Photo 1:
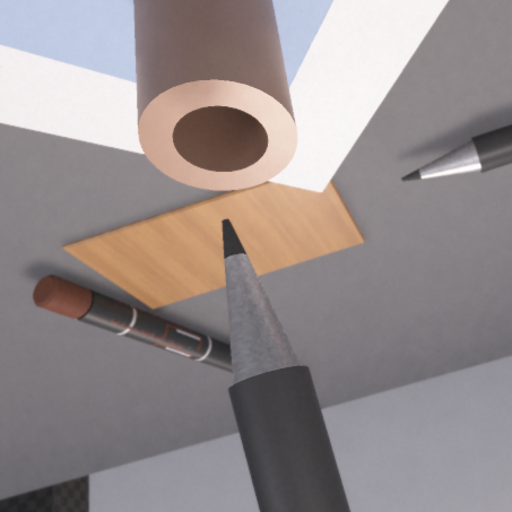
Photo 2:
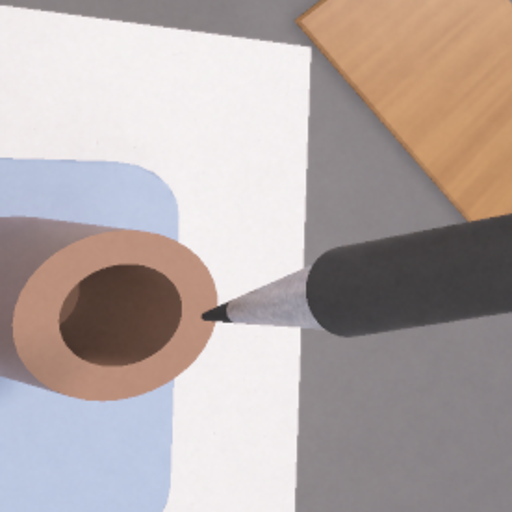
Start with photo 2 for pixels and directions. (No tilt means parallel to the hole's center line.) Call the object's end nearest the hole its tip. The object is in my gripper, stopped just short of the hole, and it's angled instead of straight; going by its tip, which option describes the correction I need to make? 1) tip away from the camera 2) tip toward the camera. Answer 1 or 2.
1
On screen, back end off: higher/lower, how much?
Higher, 14.5°
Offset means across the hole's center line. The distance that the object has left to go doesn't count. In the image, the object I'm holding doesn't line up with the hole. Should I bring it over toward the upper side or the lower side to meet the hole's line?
lower
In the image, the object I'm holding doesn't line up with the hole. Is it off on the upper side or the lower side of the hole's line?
upper
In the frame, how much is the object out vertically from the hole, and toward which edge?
1.8 mm, toward the top edge
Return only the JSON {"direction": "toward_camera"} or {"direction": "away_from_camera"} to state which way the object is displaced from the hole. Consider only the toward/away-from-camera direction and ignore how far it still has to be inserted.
{"direction": "away_from_camera"}
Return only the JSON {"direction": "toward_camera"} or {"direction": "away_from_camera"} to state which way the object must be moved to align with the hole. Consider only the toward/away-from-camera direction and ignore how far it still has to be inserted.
{"direction": "toward_camera"}
